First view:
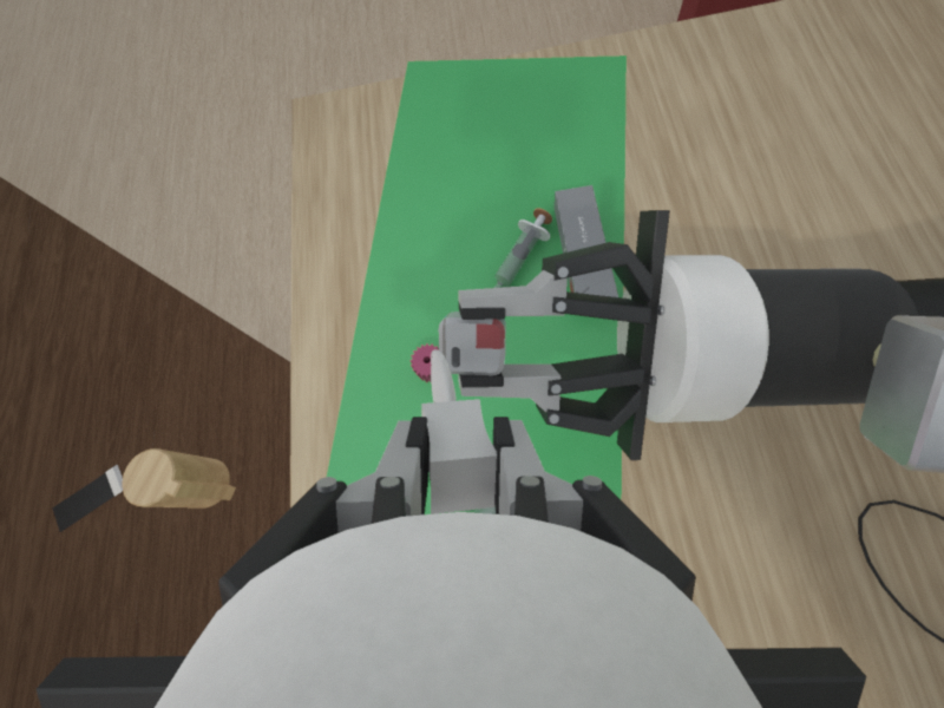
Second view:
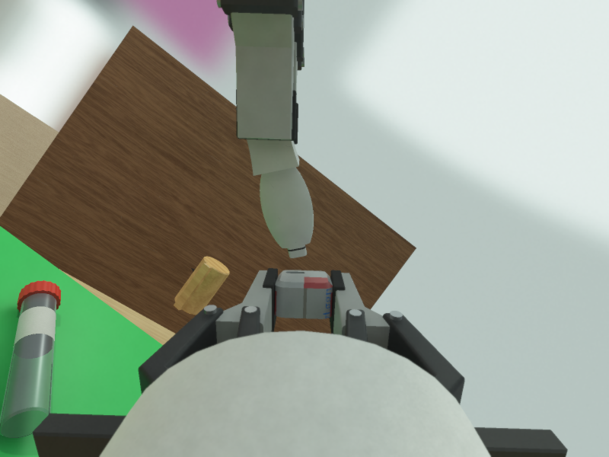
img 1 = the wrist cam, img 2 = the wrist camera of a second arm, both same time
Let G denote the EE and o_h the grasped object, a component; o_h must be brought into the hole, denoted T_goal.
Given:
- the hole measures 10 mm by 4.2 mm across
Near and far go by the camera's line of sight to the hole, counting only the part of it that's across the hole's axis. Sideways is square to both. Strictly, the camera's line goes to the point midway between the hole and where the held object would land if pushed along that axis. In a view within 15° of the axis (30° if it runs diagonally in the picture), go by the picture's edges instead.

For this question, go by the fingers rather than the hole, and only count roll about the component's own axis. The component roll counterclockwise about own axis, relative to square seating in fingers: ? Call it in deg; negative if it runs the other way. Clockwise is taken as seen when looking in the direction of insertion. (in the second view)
-1

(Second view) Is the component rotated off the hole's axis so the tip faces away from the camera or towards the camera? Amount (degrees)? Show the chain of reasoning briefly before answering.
If it were straight, the component would be seen about 81° from end-on
It's seen about 65° from end-on
Its back end leans 81 - 65 = 16° towards the camera, so its tip points away from the camera
Answer: away, 16 degrees

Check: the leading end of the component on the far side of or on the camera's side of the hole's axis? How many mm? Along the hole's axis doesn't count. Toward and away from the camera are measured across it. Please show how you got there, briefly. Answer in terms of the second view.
The second view: tip at (298, 255), hole at (295, 272)
The first view: tip at (435, 358), hole at (455, 357)
Let g be the gap along the axis, d the offset away from the second view's camera, and s the offset to the right in the second view
s ≈ 1.3 mm
In the second view it looks 9.0 mm out along the axis: 0.98 g + 0.22 d = 9.0
In the first view it looks -7.6 mm across the axis (right is positive): -0.89 d - 0.46 s = -7.6
Solving: g = 7.4 mm, d = 7.9 mm
Answer: far side, 7.9 mm

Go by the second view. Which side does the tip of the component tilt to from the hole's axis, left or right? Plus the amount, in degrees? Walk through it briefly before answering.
Tip at (298, 255)
50 mm back along its center line: (277, 164)
If it were straight, that would be at (301, 162)
The difference has a component of 23.0 px left
At about 1.97 px/mm, that's 23.0 / 1.97 = 11.7 mm
Its back end leans asin(11.7 / 50) = 14° that way, so its tip points right
Answer: right, 14 degrees
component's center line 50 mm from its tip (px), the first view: (451, 428)
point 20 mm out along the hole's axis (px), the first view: (449, 370)
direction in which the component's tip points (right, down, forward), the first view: [-0.17, -0.48, 0.86]
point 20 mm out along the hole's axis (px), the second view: (296, 234)
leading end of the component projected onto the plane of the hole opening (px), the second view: (297, 269)
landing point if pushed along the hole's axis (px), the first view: (438, 354)

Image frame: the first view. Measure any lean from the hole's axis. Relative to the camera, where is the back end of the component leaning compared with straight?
Away from the camera
